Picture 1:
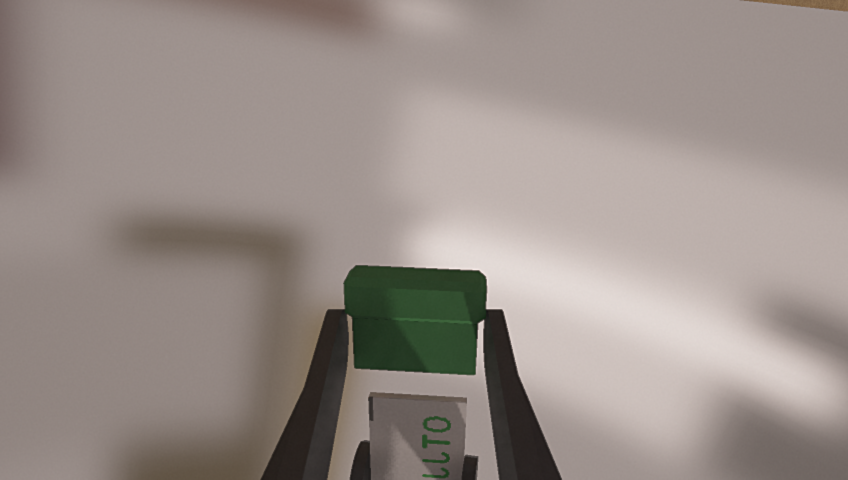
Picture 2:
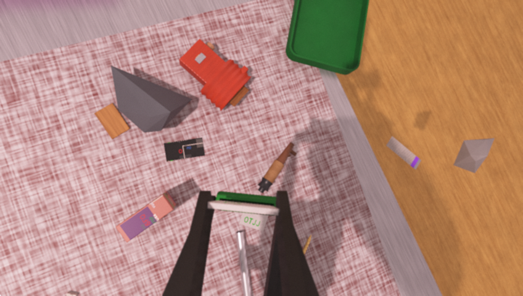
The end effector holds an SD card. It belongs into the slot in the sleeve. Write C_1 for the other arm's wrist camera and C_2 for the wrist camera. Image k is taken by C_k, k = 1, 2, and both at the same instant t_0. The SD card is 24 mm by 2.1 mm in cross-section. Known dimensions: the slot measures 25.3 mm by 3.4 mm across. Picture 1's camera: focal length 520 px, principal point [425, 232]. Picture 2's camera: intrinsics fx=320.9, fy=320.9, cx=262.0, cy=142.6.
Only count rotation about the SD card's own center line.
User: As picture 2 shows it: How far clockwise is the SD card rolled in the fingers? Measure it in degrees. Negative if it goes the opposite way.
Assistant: 6
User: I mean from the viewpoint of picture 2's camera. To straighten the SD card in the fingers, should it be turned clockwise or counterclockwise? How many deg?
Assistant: 6 deg counterclockwise
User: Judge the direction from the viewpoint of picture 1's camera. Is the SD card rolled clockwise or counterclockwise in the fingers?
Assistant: counterclockwise
